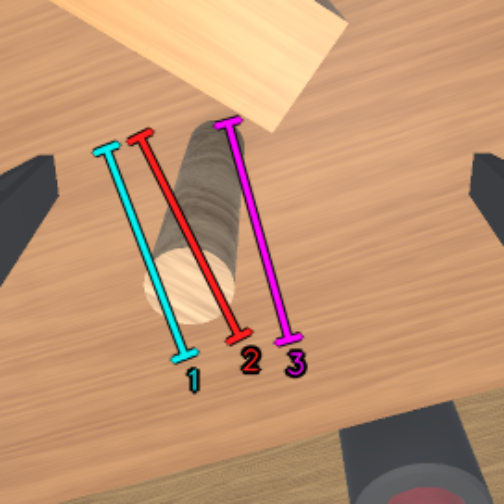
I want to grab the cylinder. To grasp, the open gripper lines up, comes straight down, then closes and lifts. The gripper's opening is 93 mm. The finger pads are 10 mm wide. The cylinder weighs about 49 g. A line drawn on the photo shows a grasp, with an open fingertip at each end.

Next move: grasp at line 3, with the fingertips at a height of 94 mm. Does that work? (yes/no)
no
